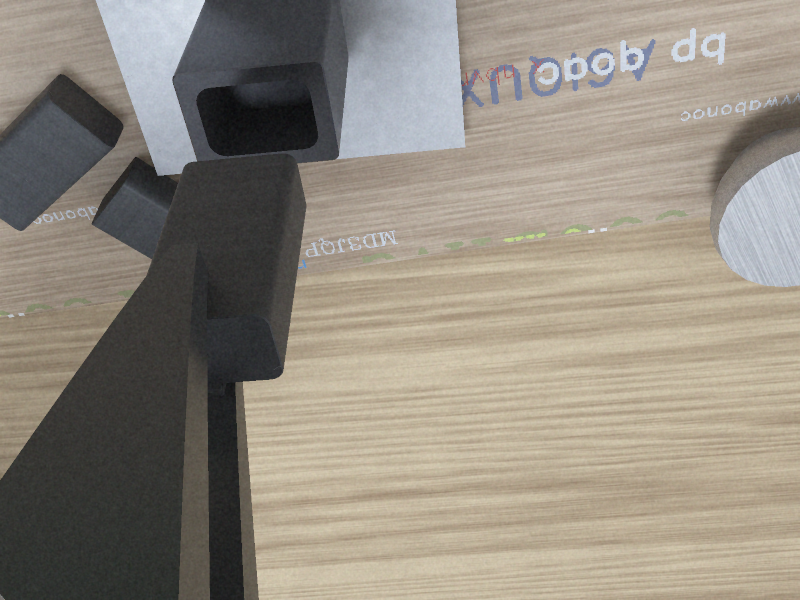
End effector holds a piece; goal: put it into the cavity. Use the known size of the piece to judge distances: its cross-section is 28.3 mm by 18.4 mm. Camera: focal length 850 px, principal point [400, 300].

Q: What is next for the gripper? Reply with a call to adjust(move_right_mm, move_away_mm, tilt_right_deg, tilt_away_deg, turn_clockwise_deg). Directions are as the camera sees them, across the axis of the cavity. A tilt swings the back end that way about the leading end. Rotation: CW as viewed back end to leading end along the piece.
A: adjust(-1.1, -0.1, 0, 0, 0)

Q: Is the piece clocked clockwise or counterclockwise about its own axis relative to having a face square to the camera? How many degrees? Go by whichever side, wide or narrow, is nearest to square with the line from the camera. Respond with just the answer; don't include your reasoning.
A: 23.8° counterclockwise

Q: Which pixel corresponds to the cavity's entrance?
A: [258, 119]

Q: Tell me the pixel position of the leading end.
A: [245, 188]

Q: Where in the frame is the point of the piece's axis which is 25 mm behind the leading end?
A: [230, 251]

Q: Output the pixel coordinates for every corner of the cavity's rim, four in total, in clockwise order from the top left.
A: [192, 89], [307, 78], [321, 147], [212, 157]

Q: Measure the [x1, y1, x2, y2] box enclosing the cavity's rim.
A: [192, 78, 321, 157]

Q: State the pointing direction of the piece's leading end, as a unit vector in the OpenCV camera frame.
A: [0.00, -0.67, 0.75]

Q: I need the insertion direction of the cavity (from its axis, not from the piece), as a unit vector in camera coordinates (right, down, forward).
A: [0.00, -0.67, 0.74]

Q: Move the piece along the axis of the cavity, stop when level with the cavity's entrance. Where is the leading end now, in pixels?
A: [261, 120]
